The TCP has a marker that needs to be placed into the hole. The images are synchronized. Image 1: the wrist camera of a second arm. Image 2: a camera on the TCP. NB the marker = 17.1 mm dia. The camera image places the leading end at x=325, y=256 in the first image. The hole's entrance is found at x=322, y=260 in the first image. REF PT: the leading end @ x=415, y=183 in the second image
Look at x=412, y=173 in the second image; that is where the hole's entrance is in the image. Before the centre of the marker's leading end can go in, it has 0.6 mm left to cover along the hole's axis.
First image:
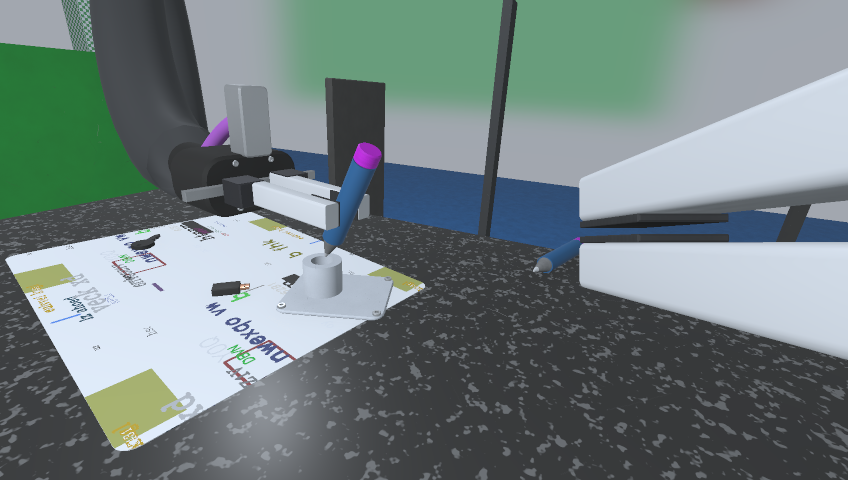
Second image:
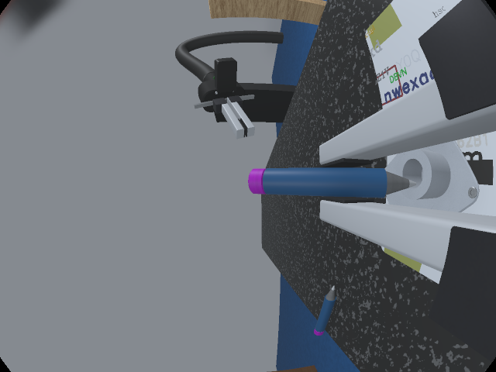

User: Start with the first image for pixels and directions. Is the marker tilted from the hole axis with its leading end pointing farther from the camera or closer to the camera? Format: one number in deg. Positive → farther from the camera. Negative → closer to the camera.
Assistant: 23
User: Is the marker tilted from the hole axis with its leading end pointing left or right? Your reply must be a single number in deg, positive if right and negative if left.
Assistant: -17
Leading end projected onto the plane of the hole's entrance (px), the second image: x=416, y=183
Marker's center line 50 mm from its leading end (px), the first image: x=344, y=211
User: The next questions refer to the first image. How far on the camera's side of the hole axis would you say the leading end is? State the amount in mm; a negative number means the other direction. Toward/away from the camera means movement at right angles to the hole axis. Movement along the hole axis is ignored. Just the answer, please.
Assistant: -6.3
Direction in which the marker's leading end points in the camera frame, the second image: [0.89, 0.02, -0.46]
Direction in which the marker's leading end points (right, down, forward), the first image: [-0.43, 0.69, 0.58]
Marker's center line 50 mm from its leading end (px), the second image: x=338, y=182
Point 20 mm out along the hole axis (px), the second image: x=391, y=172
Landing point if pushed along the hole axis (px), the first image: x=325, y=256
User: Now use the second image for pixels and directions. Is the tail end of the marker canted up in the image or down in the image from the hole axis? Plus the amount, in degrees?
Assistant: 0°
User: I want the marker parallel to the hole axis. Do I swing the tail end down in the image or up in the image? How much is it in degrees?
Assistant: 0°
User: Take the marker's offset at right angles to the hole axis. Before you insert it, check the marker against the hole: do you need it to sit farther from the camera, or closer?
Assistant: Farther
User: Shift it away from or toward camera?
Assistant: Away
